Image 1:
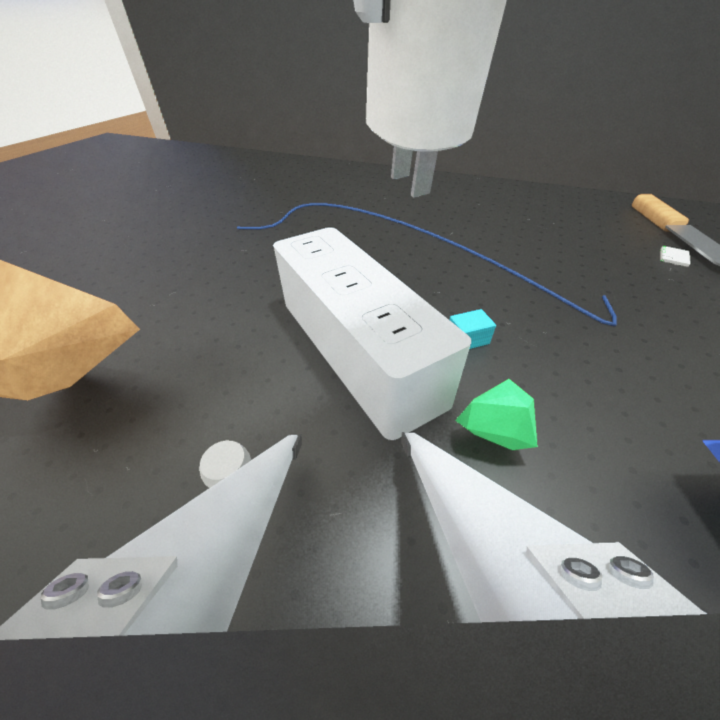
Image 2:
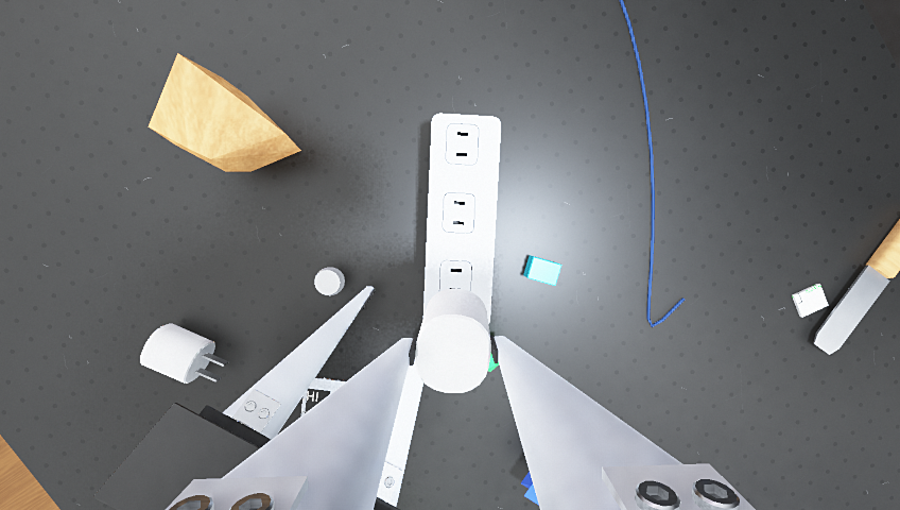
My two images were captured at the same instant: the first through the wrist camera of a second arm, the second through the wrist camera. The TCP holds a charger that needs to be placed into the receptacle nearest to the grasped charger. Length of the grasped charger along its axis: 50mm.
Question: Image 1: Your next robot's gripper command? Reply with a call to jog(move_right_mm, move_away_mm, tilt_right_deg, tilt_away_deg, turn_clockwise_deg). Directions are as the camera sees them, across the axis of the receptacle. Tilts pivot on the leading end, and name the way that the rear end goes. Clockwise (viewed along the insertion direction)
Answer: jog(-3.2, 4.4, -3, 7, -4)
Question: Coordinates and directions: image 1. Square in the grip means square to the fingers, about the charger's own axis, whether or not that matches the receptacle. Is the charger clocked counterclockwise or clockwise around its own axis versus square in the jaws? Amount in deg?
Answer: Clockwise, 8°
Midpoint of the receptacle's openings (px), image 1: (391,322)
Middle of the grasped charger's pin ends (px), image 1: (409,186)
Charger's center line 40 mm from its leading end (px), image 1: (433,16)
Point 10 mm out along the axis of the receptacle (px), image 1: (392,305)
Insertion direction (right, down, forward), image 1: [0.01, 0.70, 0.71]
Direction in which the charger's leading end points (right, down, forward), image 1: [-0.02, 0.60, 0.80]
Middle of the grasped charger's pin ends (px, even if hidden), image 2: (456,308)
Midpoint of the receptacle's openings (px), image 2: (455,280)
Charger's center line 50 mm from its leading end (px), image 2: (452,355)
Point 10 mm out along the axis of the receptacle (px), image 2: (455,282)
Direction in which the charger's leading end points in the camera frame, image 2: [0.01, -0.20, 0.98]
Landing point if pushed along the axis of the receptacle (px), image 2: (454,288)
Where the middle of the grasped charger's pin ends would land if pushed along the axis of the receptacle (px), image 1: (397,329)
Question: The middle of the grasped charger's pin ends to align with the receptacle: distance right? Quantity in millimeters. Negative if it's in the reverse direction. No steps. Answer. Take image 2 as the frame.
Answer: 0.4
